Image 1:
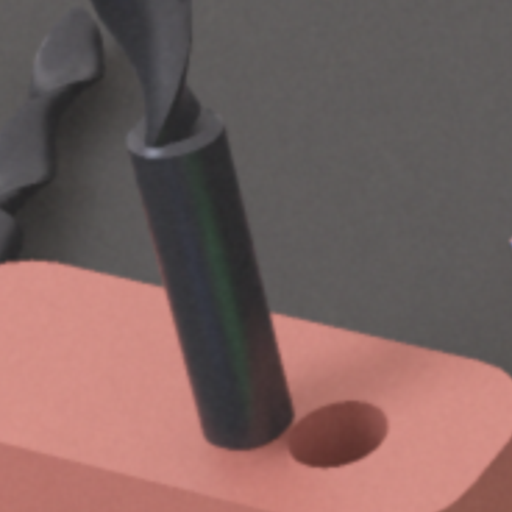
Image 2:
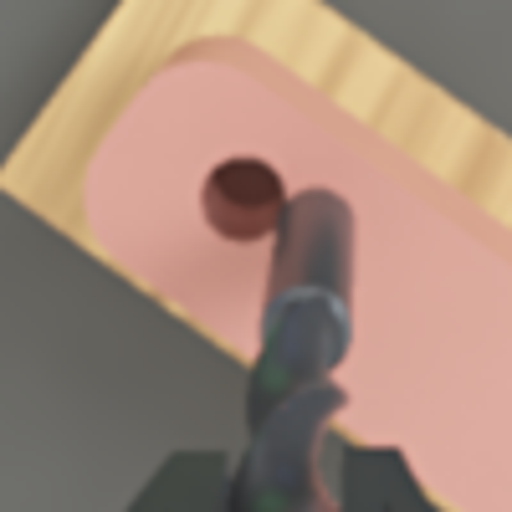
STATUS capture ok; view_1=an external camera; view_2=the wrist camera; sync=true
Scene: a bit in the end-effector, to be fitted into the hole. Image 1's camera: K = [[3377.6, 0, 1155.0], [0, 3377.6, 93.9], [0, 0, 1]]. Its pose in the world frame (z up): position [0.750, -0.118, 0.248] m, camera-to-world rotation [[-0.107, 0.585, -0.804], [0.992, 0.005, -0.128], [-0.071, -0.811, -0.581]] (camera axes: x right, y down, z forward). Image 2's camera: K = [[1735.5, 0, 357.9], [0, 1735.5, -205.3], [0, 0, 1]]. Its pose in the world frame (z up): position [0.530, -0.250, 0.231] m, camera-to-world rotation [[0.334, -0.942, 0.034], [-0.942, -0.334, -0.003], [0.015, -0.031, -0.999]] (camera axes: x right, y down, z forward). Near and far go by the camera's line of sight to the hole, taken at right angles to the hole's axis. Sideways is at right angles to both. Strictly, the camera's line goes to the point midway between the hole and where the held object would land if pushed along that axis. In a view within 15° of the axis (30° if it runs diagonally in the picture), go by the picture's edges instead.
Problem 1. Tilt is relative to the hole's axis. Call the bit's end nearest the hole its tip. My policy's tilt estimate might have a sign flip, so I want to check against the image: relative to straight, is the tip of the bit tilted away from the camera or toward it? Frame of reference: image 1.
The tip is tilted toward the camera.

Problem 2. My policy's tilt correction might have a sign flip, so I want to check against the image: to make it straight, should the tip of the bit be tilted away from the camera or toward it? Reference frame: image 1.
The tip should be tilted away from the camera.

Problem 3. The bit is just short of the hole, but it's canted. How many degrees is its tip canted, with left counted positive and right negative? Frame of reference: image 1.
+2°

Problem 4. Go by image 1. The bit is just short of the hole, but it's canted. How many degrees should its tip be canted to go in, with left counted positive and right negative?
-2°

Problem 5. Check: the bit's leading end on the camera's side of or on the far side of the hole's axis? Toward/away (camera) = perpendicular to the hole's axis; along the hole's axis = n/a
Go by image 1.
Far side

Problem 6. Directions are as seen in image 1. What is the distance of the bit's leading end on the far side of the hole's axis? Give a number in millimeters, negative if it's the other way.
4

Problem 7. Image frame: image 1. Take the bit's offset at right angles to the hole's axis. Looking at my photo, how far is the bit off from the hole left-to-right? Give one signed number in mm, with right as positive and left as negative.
-9 mm

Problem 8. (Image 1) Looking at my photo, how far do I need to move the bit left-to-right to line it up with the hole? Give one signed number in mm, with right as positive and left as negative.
+9 mm
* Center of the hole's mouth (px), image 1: x=338, y=434
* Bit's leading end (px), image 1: x=250, y=429
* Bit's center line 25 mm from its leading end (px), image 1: x=201, y=238
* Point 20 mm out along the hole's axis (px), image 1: x=298, y=292
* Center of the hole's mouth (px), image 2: x=243, y=199
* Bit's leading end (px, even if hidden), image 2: x=316, y=223
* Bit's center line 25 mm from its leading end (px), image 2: x=309, y=290
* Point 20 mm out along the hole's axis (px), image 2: x=234, y=233
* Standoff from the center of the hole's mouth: 1 mm
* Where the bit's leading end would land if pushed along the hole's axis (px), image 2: x=316, y=222
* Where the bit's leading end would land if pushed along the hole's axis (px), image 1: x=251, y=434

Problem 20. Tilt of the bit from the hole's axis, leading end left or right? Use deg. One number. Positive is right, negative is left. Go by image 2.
1

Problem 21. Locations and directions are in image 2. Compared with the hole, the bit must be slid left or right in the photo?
Left

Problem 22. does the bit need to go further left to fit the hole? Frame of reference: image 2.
yes
